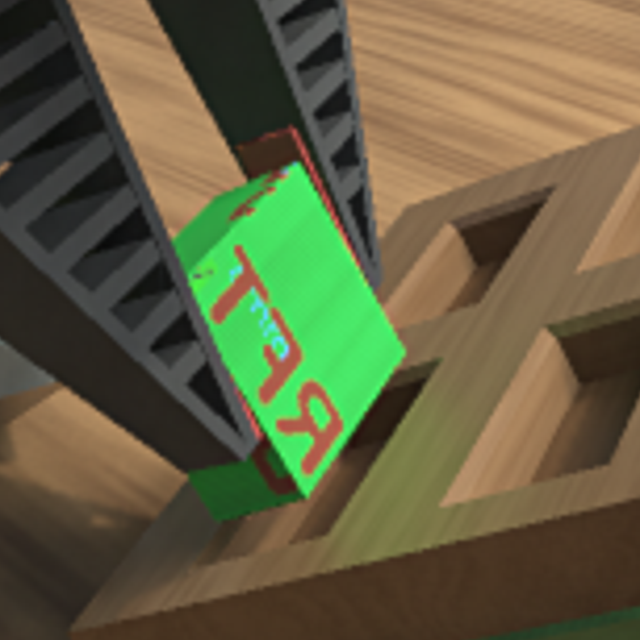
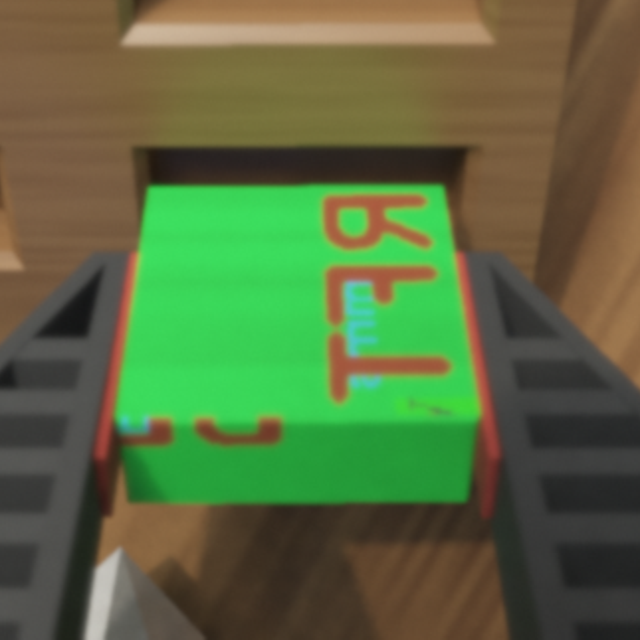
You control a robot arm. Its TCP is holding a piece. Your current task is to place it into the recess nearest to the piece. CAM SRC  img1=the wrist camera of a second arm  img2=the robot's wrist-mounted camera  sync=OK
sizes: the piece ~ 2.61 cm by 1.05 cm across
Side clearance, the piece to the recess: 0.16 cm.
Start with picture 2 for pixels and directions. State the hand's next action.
It's lined up and straight, so guide it straight in.
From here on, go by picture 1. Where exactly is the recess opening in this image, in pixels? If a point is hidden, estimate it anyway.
(321, 458)
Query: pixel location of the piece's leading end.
(316, 436)
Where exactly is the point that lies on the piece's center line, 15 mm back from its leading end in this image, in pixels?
(239, 306)
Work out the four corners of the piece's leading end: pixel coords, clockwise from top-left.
(323, 381), (406, 355), (307, 500), (217, 525)
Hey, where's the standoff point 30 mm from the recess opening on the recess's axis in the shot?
(166, 192)
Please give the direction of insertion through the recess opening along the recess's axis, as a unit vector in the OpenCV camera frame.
[0.45, 0.81, 0.39]
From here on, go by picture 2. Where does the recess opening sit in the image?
(307, 209)
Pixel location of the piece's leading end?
(295, 226)
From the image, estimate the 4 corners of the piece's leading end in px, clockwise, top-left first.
(149, 185), (441, 183), (434, 264), (157, 266)
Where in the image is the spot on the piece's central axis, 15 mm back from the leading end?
(297, 370)
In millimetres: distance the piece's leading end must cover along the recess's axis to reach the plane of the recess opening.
2 mm
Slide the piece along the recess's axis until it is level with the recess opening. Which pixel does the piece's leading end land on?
(295, 210)
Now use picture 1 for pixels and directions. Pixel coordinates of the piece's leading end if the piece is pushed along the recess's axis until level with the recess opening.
(325, 452)
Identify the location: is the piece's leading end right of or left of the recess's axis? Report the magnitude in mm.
1 mm right
